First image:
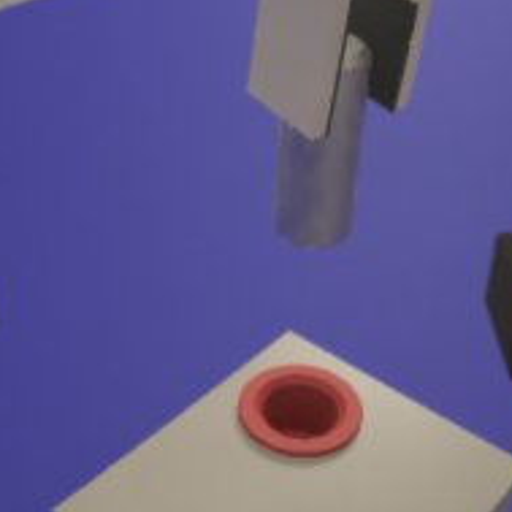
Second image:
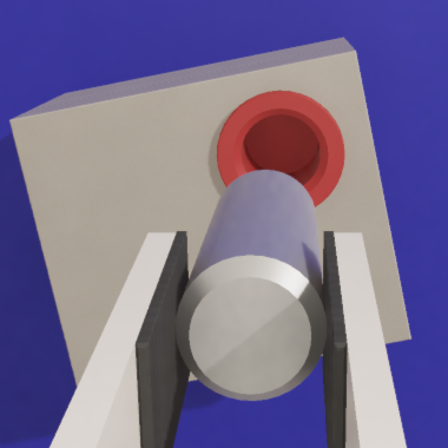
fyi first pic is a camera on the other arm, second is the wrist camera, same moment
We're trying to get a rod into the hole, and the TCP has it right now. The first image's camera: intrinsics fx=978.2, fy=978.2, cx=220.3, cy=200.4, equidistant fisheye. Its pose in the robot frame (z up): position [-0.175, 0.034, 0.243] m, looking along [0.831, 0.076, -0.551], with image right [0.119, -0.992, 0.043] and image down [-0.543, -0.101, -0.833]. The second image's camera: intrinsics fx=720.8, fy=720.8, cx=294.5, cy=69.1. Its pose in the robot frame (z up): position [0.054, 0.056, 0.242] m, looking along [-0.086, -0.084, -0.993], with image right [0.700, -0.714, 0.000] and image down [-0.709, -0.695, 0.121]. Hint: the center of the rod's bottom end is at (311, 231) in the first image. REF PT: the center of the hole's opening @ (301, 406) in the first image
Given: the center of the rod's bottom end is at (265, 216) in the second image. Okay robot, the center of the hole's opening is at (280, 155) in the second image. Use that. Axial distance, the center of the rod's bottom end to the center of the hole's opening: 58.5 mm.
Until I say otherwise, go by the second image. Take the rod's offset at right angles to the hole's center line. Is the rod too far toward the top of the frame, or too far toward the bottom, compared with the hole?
Too far toward the top
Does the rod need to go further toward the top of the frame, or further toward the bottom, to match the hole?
Further toward the bottom
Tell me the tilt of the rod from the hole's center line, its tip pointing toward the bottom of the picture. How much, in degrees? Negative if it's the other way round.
1.3
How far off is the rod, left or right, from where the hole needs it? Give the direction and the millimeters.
2 mm left
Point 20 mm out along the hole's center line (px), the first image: (308, 352)
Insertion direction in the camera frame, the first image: [-0.04, 0.83, 0.55]
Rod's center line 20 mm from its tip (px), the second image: (261, 253)
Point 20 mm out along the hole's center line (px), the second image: (279, 175)
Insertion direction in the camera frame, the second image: [0.00, -0.12, 0.99]
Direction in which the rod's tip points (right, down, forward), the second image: [0.00, -0.10, 1.00]
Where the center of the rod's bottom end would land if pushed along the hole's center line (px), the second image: (274, 146)
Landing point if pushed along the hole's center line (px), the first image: (290, 403)
